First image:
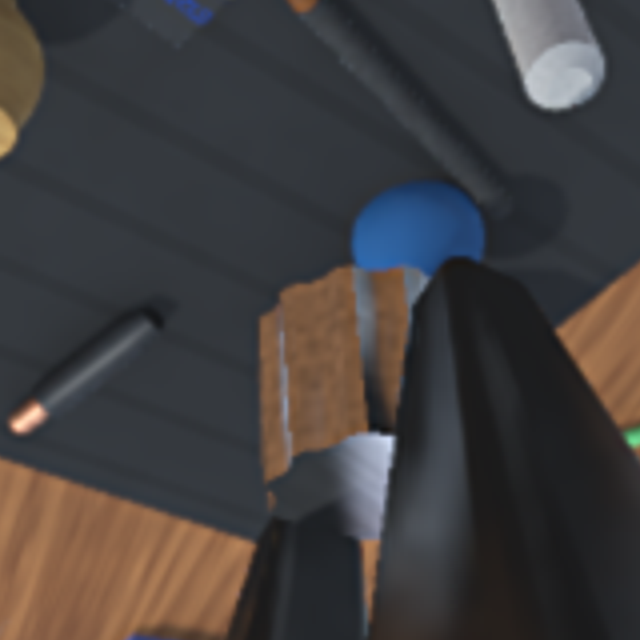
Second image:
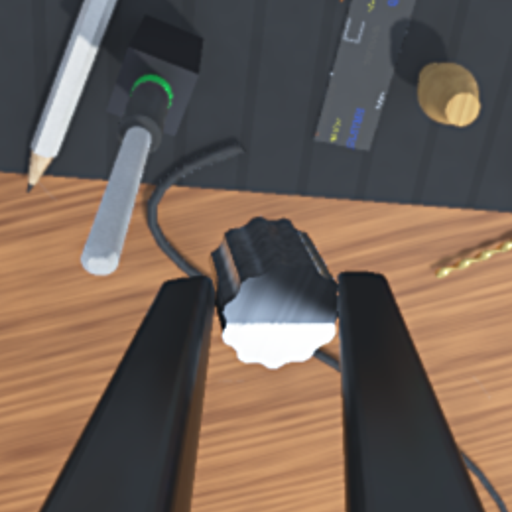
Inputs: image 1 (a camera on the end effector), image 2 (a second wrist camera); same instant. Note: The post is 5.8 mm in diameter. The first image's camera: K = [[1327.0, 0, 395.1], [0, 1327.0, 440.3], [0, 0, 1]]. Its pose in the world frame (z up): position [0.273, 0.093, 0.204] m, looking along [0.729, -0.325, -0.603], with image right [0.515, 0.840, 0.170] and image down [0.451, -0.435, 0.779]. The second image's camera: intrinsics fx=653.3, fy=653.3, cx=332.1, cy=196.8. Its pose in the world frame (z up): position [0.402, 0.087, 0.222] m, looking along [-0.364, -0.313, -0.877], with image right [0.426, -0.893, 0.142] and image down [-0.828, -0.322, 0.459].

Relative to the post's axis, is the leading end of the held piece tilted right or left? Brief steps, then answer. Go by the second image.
Leading end at (262, 264)
10 mm back along its center line: (276, 298)
If it were straight, that would be at (265, 300)
The difference has a component of 10.6 px right
At about 6.52 px/mm, that's 10.6 / 6.52 = 1.6 mm
Its back end leans asin(1.6 / 10) = 9° that way, so its leading end points left
Answer: left
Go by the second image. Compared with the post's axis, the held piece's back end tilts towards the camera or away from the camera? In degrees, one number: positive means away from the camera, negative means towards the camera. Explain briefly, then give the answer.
Leading end at (262, 264)
10 mm back along its center line: (276, 298)
If it were straight, that would be at (265, 300)
The difference has a component of 2.7 px towards the camera
At about 5.44 px/mm, that's 2.7 / 5.44 = 0.5 mm
Its back end leans asin(0.5 / 10) = 3° that way, so its leading end points away from the camera
Answer: -3
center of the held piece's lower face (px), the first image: (366, 331)
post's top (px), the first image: (570, 87)
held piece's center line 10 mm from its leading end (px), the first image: (376, 435)
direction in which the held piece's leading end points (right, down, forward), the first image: [-0.09, -0.87, 0.48]
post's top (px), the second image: (98, 264)
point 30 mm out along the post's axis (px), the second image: (55, 399)
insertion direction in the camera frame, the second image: [-0.14, -0.46, 0.88]
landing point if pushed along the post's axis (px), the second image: (261, 259)
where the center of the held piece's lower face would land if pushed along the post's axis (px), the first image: (363, 316)
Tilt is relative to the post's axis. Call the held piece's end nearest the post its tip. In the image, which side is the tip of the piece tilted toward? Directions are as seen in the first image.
Right
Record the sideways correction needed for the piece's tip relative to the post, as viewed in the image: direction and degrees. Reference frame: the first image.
Left, 7°
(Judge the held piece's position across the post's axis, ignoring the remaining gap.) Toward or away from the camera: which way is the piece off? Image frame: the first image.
Away from the camera
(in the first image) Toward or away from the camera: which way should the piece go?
Toward the camera
